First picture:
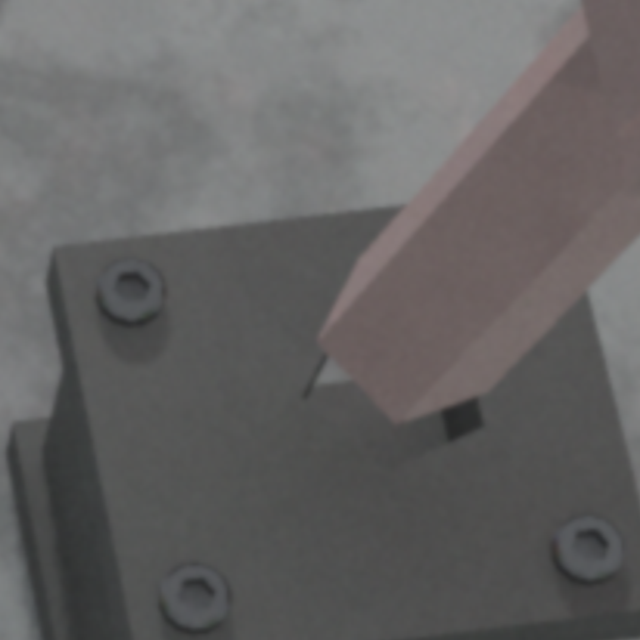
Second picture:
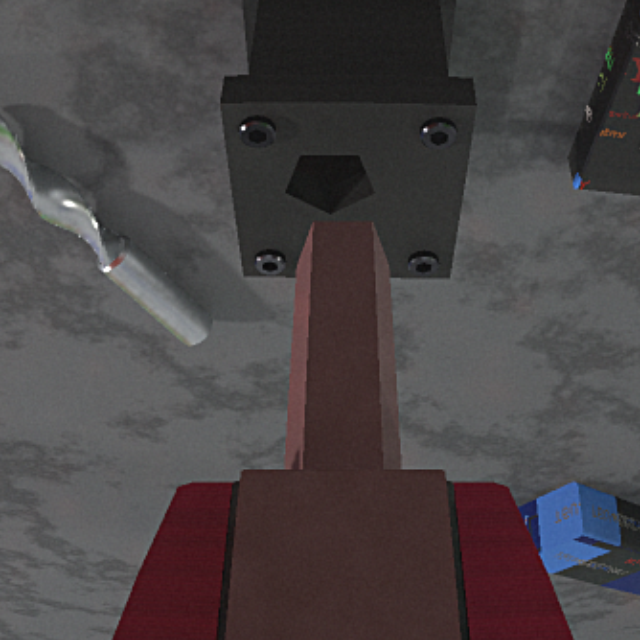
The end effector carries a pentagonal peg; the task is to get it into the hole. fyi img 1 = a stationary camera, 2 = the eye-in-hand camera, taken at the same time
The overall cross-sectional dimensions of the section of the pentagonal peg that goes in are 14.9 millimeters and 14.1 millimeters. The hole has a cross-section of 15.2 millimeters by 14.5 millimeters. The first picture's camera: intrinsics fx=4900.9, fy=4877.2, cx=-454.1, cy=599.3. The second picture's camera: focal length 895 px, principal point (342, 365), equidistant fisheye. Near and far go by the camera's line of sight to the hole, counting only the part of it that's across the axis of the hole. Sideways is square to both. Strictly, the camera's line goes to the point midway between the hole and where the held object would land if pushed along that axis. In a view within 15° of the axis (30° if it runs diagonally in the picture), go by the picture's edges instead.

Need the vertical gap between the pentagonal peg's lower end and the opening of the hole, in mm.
13 mm

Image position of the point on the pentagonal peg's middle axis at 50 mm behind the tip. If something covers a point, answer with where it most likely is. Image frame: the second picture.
(342, 502)

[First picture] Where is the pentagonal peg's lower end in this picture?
(402, 344)

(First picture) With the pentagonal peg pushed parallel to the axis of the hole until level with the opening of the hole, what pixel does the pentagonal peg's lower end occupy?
(375, 413)

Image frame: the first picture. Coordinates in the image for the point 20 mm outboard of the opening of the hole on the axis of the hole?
(439, 277)

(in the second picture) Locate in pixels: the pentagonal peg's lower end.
(342, 252)

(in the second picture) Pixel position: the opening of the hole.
(329, 182)

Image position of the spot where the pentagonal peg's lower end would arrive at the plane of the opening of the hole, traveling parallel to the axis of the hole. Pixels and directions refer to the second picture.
(343, 192)

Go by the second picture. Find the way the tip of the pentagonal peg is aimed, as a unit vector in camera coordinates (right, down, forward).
[0.00, -0.69, 0.73]

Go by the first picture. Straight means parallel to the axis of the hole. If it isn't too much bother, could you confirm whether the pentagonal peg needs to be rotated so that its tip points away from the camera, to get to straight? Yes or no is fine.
Yes

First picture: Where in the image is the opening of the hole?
(396, 385)

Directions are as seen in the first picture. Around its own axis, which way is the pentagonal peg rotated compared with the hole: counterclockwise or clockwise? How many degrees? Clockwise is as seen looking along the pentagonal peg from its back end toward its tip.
0 degrees

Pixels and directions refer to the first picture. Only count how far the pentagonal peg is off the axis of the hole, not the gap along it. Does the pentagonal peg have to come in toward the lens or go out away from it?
out

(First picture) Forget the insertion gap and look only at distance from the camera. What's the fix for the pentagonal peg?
Move it away from the camera.

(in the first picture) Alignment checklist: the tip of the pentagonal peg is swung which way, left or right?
left

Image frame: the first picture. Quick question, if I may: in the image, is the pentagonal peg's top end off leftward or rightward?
It is off 13° rightward.

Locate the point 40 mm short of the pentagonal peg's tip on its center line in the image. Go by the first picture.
(627, 99)

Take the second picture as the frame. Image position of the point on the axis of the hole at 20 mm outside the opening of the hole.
(327, 277)

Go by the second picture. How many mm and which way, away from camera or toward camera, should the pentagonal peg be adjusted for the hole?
2 mm toward the camera.
